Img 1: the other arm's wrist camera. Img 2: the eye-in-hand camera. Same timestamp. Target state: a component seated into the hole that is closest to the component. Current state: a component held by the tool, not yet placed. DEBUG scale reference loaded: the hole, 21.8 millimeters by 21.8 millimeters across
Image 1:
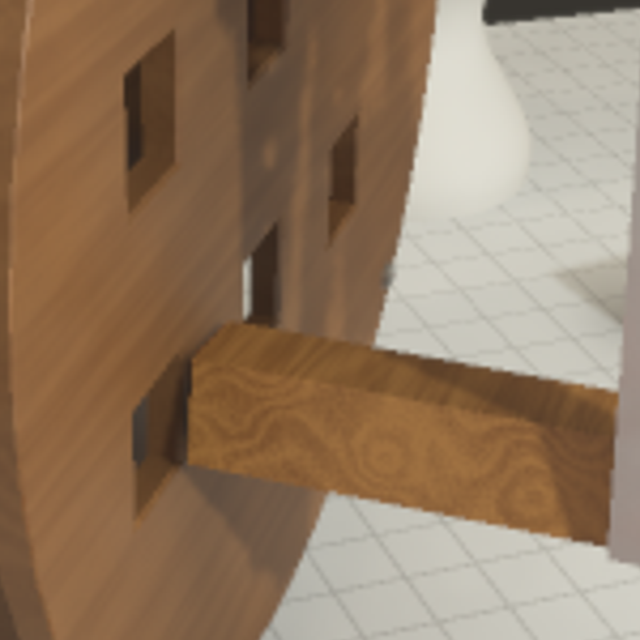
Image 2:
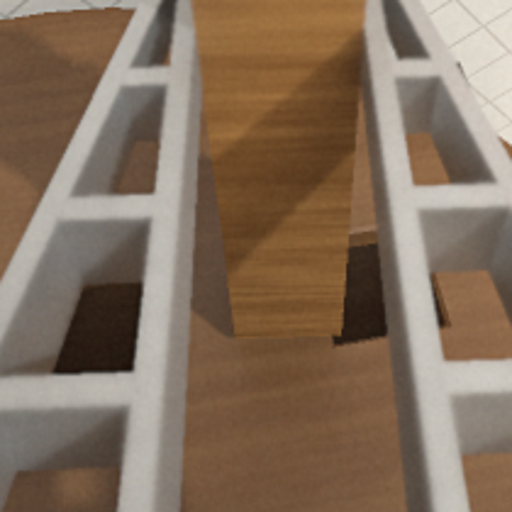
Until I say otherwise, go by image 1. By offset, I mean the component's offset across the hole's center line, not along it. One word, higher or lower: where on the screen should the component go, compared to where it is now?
lower

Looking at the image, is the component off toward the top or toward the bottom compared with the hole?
It's off toward the top of the image.

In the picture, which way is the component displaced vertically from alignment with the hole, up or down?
Up

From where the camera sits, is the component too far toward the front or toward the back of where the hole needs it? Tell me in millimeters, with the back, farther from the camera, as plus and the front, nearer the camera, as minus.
+15 mm

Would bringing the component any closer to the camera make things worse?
No

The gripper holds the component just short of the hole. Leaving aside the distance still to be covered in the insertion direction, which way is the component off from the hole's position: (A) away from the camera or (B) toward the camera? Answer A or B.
A
